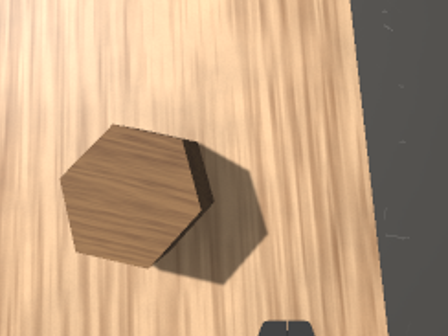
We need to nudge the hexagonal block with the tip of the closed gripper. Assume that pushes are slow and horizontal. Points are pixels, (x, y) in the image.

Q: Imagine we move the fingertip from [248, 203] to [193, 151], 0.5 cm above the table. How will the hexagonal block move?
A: It slides, and turns counterclockwise by about 25° (seen from above).
